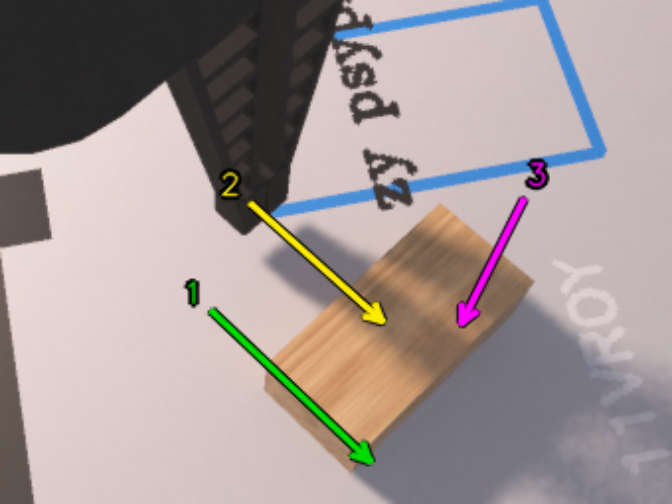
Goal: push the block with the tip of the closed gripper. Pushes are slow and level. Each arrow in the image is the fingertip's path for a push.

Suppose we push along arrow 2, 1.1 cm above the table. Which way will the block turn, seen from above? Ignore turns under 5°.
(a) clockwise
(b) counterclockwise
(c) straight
c
